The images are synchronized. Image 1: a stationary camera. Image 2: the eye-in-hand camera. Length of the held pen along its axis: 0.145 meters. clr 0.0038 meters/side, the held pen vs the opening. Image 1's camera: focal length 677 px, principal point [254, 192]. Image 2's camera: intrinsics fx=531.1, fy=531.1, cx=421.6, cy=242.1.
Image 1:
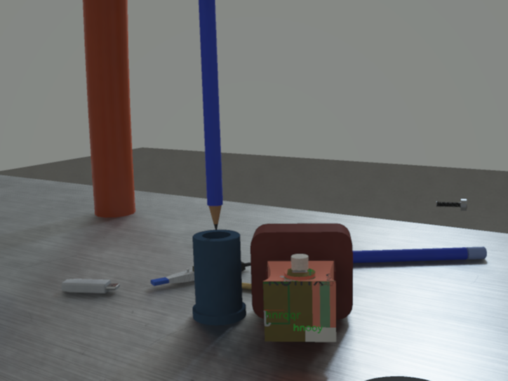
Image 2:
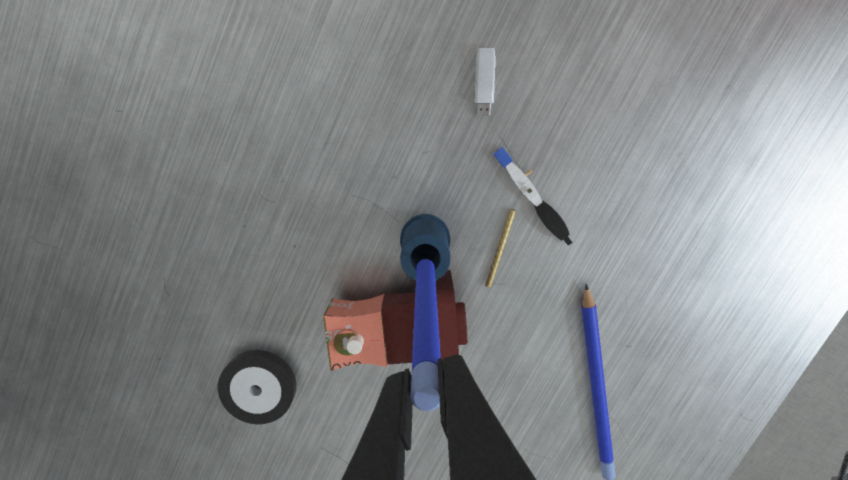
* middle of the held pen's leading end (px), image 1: [216, 229]
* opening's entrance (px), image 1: [216, 235]
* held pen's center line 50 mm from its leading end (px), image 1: [212, 143]
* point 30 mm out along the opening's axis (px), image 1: [214, 184]
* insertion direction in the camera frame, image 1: [0.03, 0.98, 0.19]
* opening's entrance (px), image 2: [425, 258]
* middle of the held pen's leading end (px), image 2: [425, 260]
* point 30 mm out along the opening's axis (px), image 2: [425, 274]
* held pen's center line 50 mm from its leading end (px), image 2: [425, 289]
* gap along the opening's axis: 3.1 mm
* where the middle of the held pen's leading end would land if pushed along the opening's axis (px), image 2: [425, 258]
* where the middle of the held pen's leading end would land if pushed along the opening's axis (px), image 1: [216, 235]

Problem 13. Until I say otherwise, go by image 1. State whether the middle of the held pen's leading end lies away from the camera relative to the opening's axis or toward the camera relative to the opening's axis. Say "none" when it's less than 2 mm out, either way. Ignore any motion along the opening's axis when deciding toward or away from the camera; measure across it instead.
none
